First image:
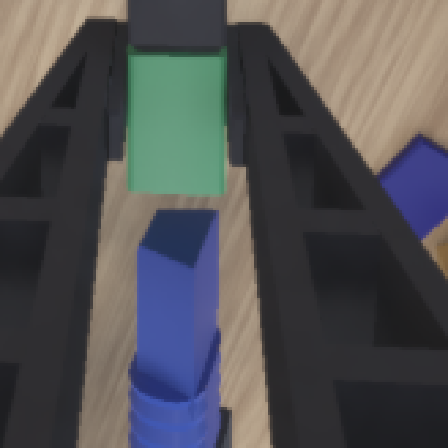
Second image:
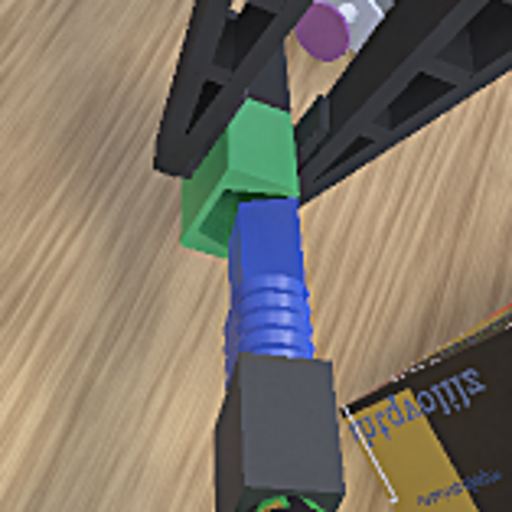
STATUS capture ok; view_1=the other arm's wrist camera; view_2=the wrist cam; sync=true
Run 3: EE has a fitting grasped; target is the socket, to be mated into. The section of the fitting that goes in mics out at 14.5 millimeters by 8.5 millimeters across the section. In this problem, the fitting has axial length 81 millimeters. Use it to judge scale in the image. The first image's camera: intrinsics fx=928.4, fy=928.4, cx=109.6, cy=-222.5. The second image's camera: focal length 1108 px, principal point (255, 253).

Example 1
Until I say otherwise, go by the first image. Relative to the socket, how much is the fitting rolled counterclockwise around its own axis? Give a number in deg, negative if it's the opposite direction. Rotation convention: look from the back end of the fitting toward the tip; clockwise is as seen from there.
15

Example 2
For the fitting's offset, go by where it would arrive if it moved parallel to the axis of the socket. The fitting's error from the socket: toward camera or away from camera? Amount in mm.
Toward camera, 6.8 mm.

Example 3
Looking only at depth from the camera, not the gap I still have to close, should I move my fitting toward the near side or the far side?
Toward the far side.

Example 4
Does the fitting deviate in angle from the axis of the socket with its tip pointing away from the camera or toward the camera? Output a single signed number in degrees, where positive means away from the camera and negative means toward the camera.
0

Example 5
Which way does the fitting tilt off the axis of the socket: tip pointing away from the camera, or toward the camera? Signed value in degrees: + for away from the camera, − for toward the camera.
0
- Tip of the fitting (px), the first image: (177, 231)
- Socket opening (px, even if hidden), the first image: (176, 155)
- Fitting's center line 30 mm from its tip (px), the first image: (175, 430)
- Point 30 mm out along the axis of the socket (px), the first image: (174, 348)
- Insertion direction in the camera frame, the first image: [0.00, -0.99, -0.12]
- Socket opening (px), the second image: (238, 219)
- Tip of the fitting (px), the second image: (260, 225)
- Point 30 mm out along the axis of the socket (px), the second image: (244, 366)
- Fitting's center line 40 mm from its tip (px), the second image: (273, 443)
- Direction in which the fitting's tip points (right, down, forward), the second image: [-0.04, -0.74, 0.67]
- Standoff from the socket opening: 7.2 mm
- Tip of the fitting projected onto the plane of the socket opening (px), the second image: (258, 192)
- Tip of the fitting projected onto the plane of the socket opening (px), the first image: (177, 182)
